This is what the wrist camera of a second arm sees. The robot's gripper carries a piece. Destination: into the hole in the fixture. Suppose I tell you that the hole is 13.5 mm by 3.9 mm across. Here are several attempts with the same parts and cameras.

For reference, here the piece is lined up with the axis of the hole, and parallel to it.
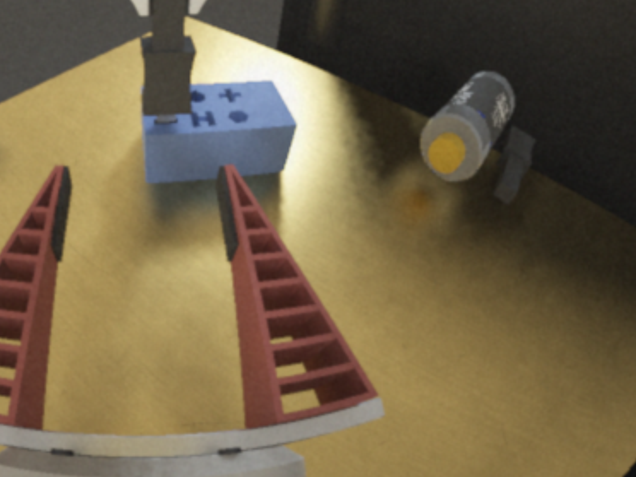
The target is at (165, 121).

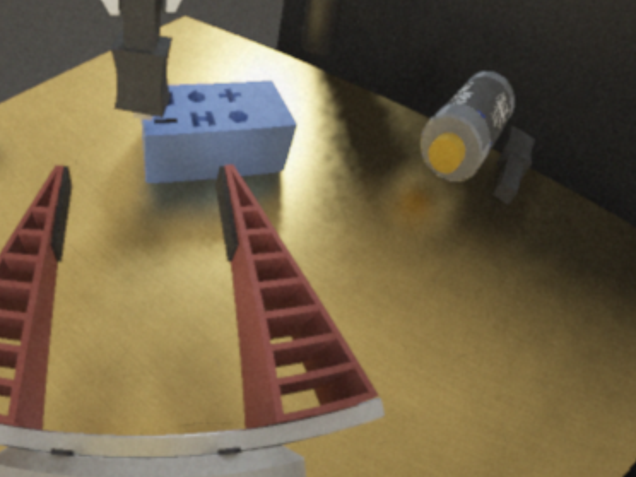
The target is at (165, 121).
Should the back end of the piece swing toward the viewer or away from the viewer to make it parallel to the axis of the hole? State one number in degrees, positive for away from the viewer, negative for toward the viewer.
4
